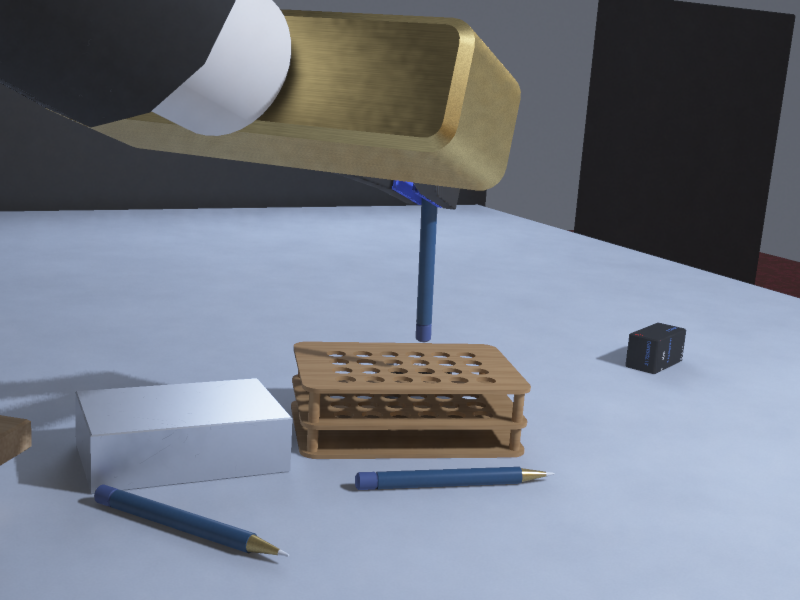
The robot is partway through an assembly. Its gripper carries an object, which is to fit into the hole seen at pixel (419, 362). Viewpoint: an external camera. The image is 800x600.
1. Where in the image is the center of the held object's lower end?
(423, 340)

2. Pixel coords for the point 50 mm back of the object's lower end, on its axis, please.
(427, 237)

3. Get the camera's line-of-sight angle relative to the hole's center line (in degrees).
72.8°

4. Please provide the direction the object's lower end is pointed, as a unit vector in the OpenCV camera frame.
[-0.04, 0.95, 0.31]

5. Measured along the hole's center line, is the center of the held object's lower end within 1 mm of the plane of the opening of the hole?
no

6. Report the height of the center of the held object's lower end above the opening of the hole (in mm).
15.2 mm

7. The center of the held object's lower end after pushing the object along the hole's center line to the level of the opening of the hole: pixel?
(420, 371)

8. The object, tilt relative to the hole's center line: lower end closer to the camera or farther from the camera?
farther

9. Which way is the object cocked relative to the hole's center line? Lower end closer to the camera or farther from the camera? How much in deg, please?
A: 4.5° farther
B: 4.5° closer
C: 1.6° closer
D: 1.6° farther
A

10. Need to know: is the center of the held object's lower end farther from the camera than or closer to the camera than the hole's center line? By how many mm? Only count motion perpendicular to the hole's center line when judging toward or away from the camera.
closer, 13.6 mm

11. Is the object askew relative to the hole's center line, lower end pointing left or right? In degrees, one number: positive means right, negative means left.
+1.4
